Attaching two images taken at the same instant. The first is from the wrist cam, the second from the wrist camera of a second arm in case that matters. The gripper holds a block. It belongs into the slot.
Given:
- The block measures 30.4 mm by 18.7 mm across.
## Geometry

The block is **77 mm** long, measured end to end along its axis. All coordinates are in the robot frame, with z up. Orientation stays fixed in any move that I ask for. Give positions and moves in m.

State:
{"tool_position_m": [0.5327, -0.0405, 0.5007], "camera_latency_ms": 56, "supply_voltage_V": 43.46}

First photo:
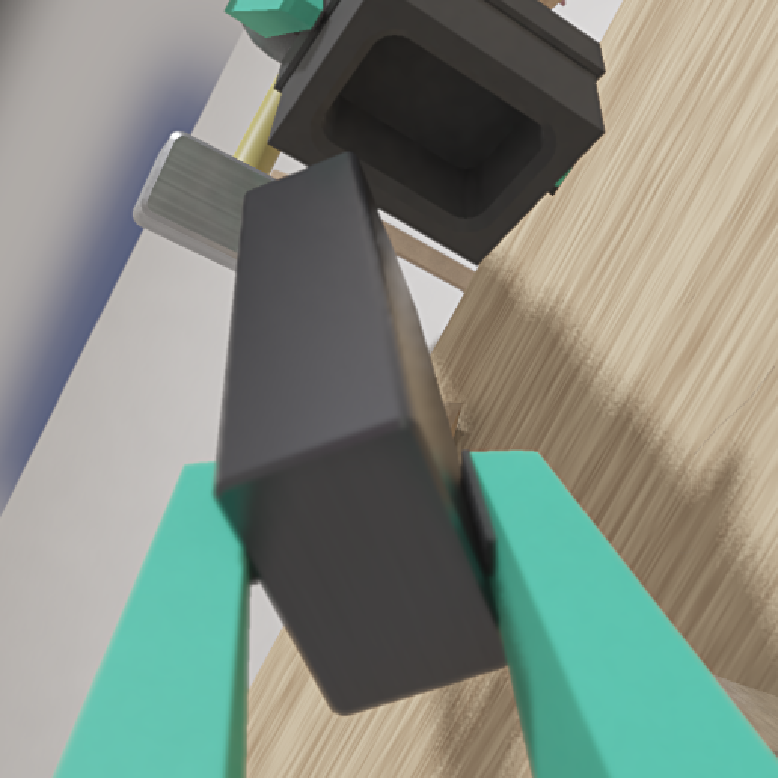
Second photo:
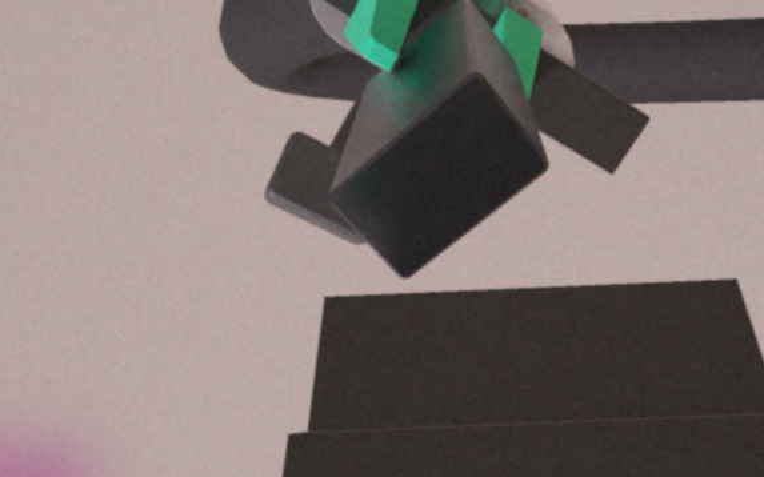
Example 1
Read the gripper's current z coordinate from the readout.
0.5007

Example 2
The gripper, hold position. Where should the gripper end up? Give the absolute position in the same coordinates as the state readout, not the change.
[0.5327, -0.0405, 0.5007]

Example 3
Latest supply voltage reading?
43.46 V
